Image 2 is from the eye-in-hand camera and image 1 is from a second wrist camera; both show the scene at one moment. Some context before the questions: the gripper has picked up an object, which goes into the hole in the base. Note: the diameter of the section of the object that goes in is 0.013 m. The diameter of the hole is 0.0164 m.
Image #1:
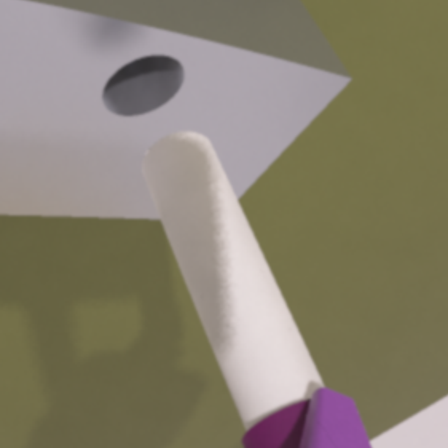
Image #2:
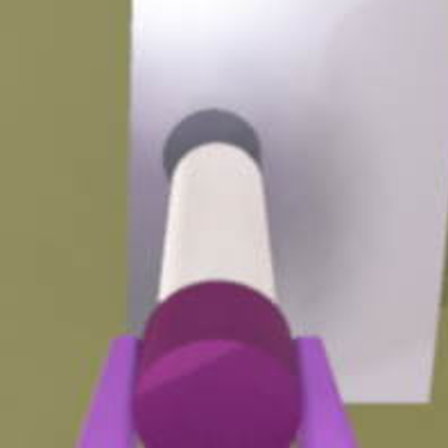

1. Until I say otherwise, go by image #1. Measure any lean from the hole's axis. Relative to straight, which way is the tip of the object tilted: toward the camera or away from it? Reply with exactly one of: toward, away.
away
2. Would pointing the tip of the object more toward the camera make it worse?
No
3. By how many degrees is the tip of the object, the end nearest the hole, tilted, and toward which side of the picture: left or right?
1.5° to the right
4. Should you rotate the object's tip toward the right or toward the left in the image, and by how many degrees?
Toward the left, 1.5°
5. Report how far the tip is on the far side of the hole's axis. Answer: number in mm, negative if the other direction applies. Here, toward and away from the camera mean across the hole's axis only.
0
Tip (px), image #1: (175, 154)
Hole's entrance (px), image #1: (143, 86)
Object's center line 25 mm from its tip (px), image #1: (224, 269)
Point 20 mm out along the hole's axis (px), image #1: (181, 167)
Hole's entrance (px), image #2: (213, 158)
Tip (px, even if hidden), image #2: (217, 183)
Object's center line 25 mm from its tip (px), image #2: (217, 248)
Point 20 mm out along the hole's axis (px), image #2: (217, 189)
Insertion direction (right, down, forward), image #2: [-0.04, -0.23, 0.97]
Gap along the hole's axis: 17 mm
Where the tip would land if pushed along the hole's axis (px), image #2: (213, 157)
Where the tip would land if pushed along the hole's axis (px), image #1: (143, 86)
